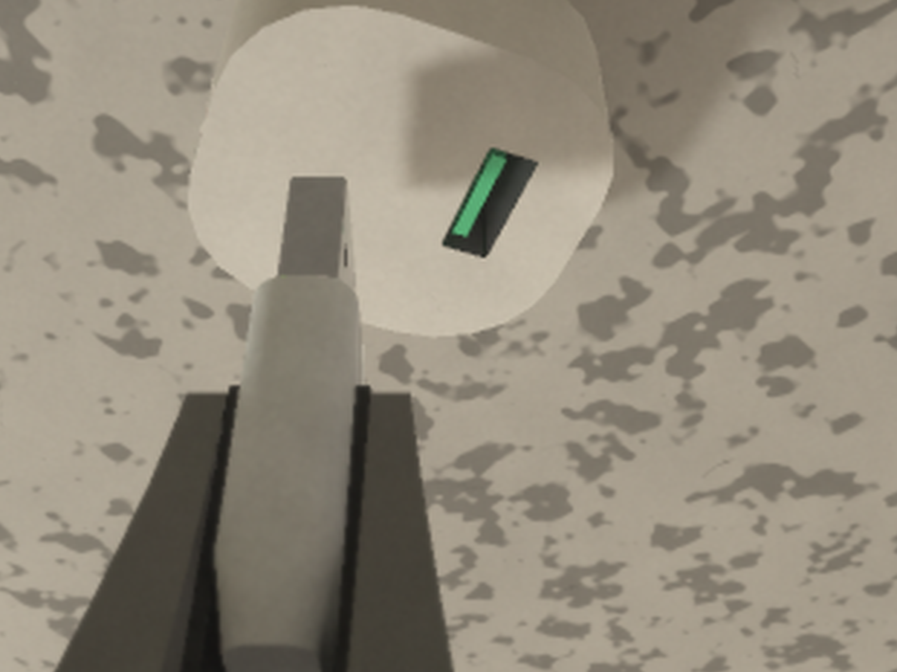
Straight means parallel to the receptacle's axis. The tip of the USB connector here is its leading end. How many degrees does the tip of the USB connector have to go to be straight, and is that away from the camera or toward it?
4°, away from the camera
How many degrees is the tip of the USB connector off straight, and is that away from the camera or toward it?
4°, toward the camera
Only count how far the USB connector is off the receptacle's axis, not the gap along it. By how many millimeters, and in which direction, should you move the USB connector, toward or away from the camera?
4.3 mm away from the camera
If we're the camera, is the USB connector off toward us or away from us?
toward us
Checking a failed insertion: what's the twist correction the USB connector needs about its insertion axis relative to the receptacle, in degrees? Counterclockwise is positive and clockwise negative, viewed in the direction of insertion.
-21°
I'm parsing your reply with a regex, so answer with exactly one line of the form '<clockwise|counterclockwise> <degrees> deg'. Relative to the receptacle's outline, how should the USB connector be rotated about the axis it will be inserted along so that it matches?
clockwise 21 deg
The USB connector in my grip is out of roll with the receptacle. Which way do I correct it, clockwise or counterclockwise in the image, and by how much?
Clockwise, by 21°.
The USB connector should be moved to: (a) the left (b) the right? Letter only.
b
